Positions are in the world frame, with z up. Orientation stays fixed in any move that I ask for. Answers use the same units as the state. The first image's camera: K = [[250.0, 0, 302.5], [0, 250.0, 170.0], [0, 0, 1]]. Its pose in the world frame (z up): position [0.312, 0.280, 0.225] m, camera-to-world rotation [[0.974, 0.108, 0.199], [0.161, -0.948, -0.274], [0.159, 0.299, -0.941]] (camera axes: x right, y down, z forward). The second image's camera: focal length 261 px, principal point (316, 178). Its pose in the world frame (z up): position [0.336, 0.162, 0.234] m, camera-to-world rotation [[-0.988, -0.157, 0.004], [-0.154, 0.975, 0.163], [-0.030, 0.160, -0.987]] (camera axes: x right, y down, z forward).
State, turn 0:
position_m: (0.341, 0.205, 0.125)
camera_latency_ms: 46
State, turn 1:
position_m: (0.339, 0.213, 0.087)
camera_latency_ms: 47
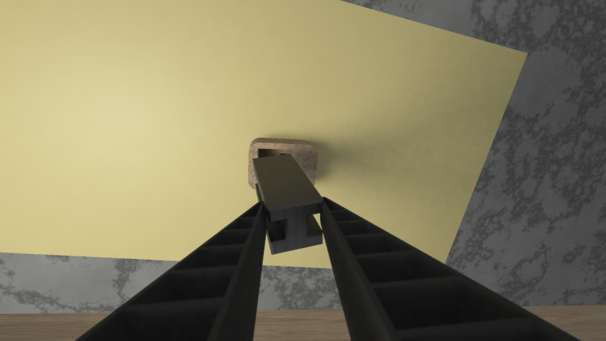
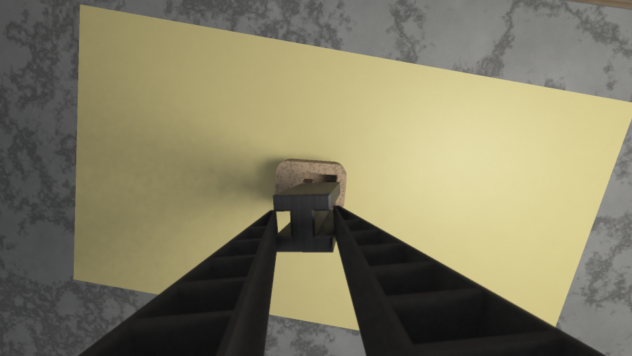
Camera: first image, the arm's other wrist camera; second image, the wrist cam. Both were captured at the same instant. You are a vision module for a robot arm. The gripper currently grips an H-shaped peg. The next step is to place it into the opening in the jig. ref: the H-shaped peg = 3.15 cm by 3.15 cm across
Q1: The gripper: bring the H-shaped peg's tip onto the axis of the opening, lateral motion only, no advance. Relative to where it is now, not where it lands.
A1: (0.003, -0.002, 0.000)
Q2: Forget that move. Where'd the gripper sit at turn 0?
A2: (0.341, 0.205, 0.125)
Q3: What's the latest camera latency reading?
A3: 47 ms
